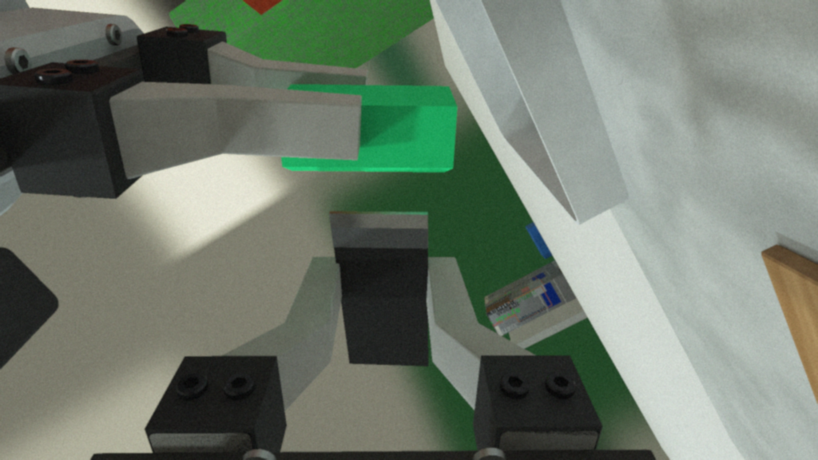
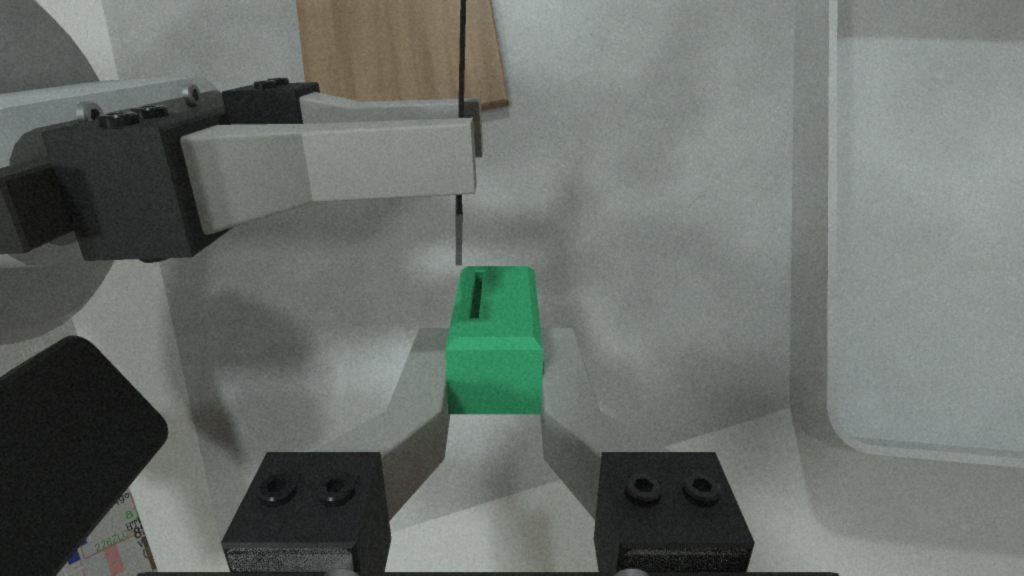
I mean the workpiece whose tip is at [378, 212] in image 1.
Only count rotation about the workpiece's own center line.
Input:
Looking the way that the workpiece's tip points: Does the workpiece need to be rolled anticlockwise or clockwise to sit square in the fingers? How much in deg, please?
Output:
clockwise, 4.9 deg
